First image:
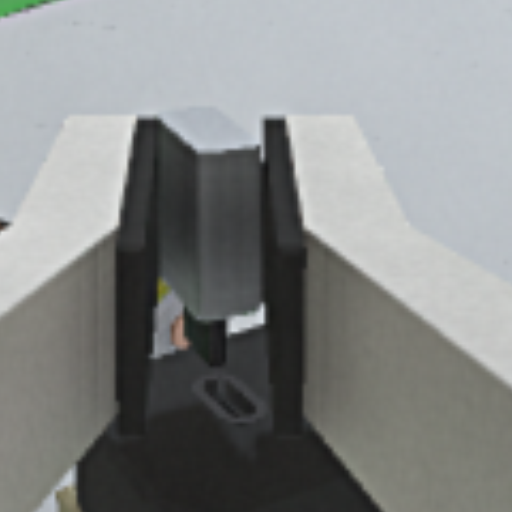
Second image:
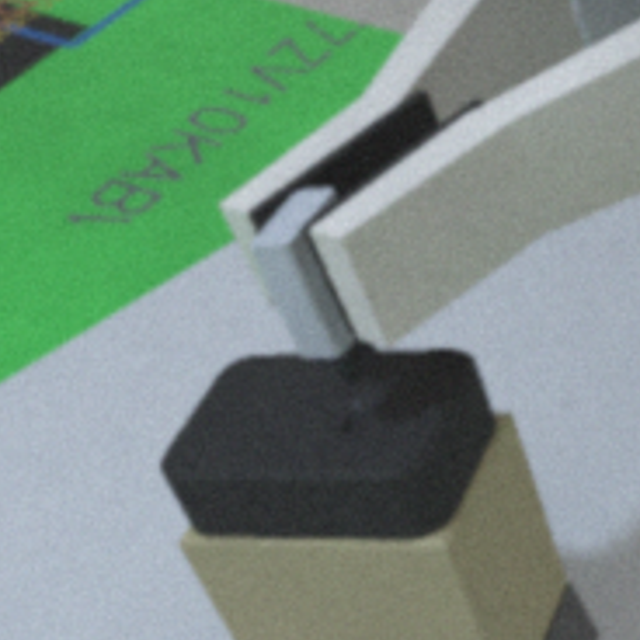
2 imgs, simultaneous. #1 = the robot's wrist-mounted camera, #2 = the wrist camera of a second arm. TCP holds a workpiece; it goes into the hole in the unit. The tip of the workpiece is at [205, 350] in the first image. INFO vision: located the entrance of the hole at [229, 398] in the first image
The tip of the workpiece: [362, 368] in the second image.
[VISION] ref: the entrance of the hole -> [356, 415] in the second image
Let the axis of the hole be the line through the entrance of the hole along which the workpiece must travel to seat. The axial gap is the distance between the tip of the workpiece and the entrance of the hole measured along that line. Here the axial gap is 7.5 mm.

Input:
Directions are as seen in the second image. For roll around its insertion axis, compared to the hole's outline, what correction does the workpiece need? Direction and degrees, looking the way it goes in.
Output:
Counterclockwise 6°

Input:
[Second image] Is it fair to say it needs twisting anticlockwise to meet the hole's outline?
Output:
Yes

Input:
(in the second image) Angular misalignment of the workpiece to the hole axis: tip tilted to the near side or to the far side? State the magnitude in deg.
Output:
Near side, 2°

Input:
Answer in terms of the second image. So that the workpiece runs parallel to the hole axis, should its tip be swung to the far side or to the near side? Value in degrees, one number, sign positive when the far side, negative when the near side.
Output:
+2

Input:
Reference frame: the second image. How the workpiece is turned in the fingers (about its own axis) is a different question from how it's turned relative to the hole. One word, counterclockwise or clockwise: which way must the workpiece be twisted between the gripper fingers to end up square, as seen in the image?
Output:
clockwise

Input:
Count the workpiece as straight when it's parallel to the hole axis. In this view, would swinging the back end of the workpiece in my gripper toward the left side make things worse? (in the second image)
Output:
Yes

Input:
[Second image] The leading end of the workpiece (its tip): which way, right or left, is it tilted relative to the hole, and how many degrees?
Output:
Right, 3°

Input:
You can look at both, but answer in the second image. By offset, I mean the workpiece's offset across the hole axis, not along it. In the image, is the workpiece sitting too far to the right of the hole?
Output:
Yes

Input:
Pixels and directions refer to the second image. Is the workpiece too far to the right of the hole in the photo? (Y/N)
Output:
Y
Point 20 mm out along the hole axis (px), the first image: [220, 228]
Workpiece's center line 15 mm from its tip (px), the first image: [205, 217]
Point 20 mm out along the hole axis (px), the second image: [308, 302]
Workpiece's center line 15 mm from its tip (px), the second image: [321, 280]
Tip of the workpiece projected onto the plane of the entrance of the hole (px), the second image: [379, 409]
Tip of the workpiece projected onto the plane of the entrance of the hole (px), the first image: [209, 413]

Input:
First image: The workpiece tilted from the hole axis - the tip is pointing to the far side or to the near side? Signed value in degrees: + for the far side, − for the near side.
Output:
-1
